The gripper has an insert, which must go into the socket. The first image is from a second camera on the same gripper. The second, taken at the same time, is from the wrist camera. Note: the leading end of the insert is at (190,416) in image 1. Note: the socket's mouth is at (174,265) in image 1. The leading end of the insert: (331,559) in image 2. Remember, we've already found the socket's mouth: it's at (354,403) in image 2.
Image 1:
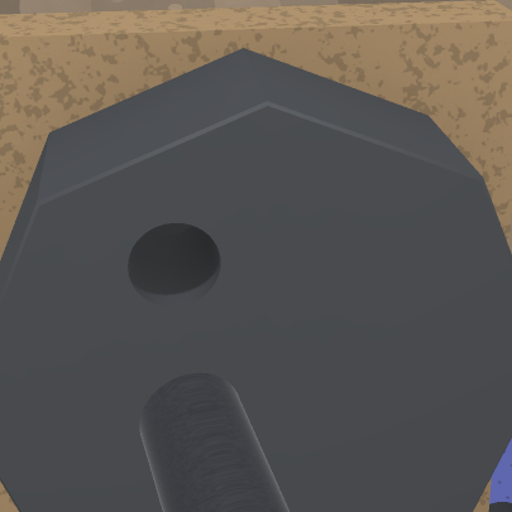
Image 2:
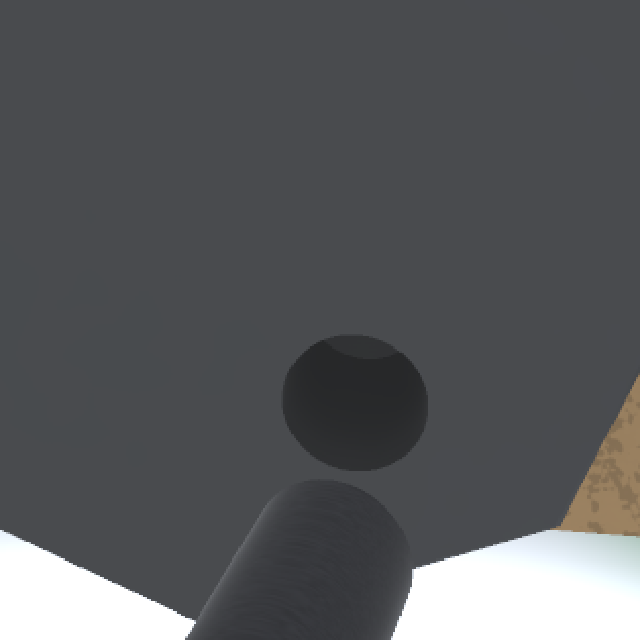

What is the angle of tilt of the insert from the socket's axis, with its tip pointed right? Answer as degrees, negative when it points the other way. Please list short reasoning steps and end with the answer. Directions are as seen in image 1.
Tip at (190,416)
10 mm back along its center line: (214,481)
If it were straight, that would be at (197,479)
The difference has a component of 16.4 px right
At about 10.25 px/mm, that's 16.4 / 10.25 = 1.6 mm
Its back end leans asin(1.6 / 10) = 9° that way, so its tip points left
So: -9
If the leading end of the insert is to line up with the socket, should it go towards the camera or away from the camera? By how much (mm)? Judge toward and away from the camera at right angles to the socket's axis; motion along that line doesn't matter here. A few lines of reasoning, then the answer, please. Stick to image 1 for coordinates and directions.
Image 1: tip at (190,416), socket at (174,265)
Image 2: tip at (331,559), socket at (354,403)
Let g be the gap along the axis, d the offset away from image 1's camera, and s the offset to the right in image 1
s ≈ -0.2 mm
In image 1 it looks 16.1 mm out along the axis: 0.47 g + 0.89 d = 16.1
In image 2 it looks 10.2 mm out along the axis: 0.45 g - 0.88 d + 0.15 s = 10.2
Solving: g = 28.6 mm, d = 3.0 mm
So: 3.0 mm towards
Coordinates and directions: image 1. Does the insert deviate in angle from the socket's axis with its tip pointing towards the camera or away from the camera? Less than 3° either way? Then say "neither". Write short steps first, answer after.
Tip at (190,416)
10 mm back along its center line: (214,481)
If it were straight, that would be at (197,479)
The difference has a component of 6.5 px away from the camera
At about 8.52 px/mm, that's 6.5 / 8.52 = 0.8 mm
Its back end leans asin(0.8 / 10) = 5° that way, so its tip points towards the camera
So: Towards
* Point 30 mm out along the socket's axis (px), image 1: (190,399)
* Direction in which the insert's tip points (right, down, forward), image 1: [-0.30, -0.33, 0.89]
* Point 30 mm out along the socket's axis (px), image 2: (330,612)
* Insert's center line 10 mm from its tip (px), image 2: (293,636)
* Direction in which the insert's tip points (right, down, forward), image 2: [0.30, -0.10, 0.95]
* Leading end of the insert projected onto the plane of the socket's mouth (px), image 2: (354,369)
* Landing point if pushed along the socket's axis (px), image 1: (175,286)
